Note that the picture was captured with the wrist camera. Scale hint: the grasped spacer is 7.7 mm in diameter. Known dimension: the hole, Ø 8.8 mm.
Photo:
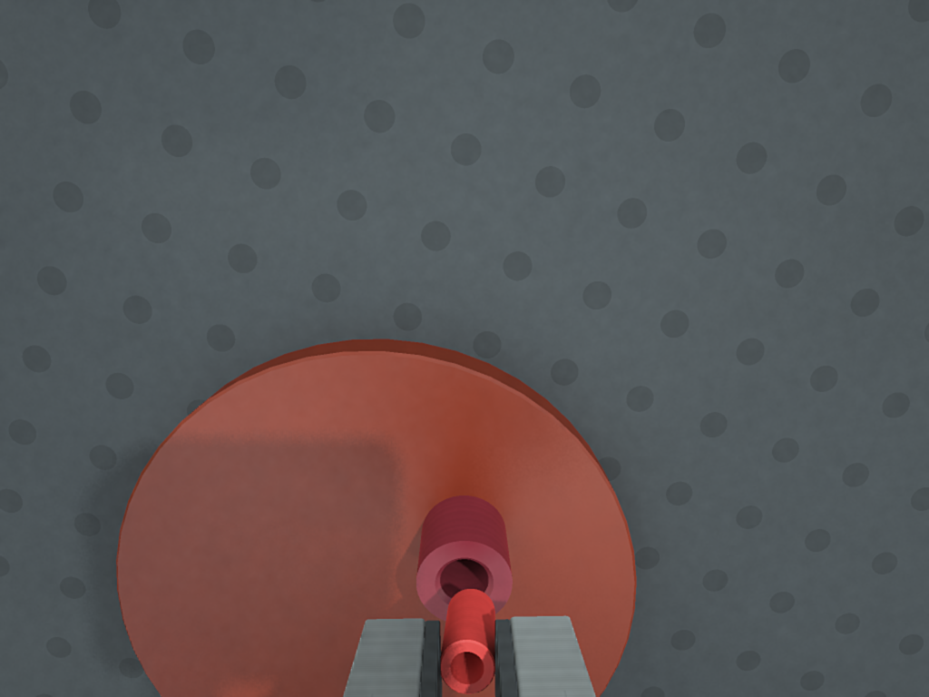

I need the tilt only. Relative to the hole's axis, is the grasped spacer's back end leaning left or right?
left
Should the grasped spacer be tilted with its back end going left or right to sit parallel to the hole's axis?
right
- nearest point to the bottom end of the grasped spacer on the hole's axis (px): [464, 620]
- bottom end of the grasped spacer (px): [471, 612]
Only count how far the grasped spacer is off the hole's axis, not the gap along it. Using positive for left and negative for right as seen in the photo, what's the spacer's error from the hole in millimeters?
-1.1 mm
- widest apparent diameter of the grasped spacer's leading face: 48 px
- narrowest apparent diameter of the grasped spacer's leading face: 46 px
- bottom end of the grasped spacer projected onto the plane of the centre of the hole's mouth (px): [470, 575]
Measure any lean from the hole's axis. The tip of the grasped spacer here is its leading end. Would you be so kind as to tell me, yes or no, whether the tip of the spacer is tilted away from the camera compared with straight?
Yes
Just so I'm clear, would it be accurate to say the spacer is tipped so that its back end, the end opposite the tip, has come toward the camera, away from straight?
Yes
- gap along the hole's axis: 9.6 mm
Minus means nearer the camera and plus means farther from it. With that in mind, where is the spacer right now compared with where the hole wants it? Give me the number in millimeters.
-1.6 mm
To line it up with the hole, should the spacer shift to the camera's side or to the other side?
the other side
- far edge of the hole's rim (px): [464, 604]
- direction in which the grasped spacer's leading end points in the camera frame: [0.05, -0.06, 1.00]
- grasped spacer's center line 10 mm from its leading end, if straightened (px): [472, 657]
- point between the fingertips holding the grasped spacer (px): [468, 659]
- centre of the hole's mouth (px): [464, 583]
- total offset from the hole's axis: 1.9 mm
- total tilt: 12°
